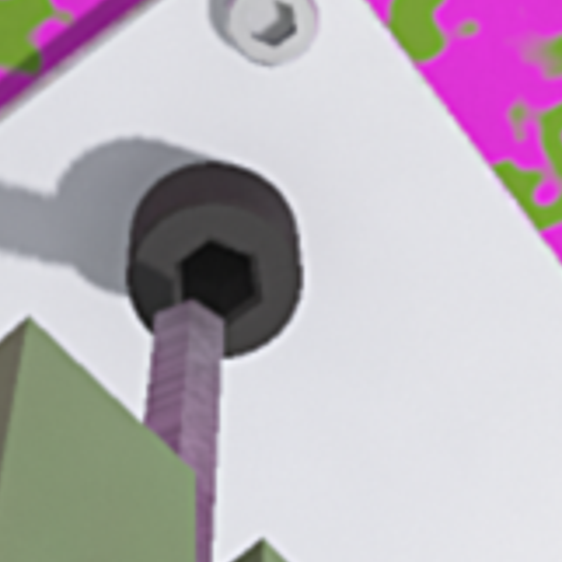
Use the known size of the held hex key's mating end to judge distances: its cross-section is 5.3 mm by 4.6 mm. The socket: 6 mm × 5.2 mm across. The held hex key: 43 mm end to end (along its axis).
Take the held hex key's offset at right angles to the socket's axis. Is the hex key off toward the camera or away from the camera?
away from the camera

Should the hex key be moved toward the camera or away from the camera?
toward the camera

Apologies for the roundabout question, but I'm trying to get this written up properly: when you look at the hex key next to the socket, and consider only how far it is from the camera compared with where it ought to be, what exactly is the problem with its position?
It's too far from the camera

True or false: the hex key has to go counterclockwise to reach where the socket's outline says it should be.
True.

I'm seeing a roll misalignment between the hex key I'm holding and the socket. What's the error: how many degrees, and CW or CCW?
13° CW

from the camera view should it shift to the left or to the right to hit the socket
to the right

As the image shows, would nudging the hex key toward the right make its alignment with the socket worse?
No

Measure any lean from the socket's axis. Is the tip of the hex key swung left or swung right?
It's swung right.
